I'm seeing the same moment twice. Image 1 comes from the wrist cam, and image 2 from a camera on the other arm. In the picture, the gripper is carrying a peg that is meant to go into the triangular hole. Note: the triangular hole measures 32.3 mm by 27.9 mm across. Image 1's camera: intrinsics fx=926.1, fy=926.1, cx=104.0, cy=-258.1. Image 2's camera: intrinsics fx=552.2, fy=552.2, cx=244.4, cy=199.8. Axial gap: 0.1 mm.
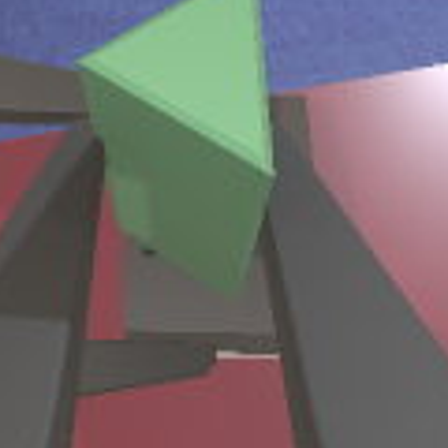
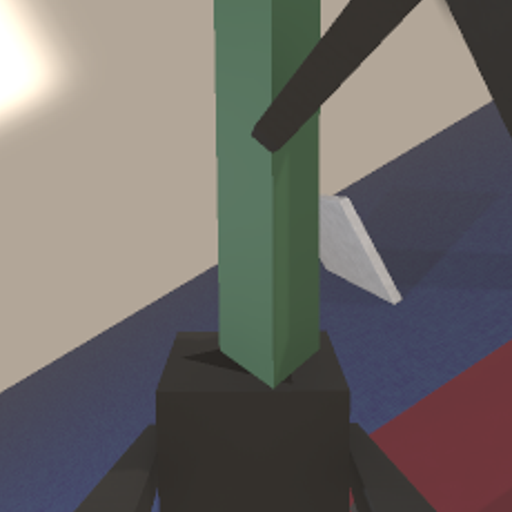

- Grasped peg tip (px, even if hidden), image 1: (194, 229)
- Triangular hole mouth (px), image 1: (220, 205)
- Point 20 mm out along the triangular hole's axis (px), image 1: (223, 179)
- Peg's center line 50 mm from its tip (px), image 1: (196, 161)
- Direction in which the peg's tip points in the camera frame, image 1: [0.07, 0.63, 0.78]
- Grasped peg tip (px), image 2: (270, 365)
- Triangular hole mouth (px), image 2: (252, 357)
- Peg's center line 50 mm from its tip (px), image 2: (269, 165)
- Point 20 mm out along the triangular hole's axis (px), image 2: (251, 282)
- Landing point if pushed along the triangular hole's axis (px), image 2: (270, 365)
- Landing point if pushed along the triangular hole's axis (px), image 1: (194, 229)

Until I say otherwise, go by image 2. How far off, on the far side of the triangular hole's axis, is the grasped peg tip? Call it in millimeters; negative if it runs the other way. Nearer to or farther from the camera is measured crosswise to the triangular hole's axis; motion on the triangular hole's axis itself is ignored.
-5.4

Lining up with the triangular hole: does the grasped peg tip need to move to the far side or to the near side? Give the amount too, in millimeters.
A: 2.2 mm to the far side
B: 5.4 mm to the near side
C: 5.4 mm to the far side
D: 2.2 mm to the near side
C

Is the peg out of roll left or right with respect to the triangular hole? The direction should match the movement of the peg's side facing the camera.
Left

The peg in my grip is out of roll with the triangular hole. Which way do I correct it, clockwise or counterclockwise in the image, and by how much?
Counterclockwise, by 30°.

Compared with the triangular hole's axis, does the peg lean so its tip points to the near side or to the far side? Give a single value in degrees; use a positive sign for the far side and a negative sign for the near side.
0

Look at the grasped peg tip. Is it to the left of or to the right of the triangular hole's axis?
Right
